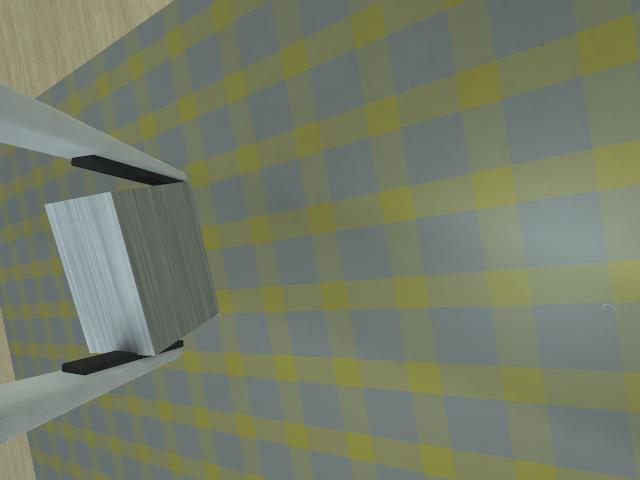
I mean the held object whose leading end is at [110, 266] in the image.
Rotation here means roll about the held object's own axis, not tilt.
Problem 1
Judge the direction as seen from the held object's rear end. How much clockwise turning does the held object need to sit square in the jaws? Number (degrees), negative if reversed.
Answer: +17
